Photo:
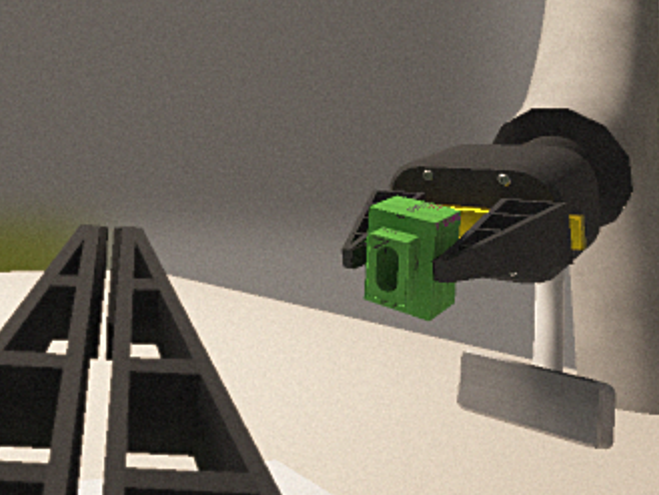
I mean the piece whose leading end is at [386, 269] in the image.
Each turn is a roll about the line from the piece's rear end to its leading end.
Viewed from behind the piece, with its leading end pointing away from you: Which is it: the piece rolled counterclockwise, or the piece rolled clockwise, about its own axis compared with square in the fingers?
Counterclockwise
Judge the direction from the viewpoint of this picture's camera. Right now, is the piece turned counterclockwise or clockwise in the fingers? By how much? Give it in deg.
Clockwise, 9 degrees
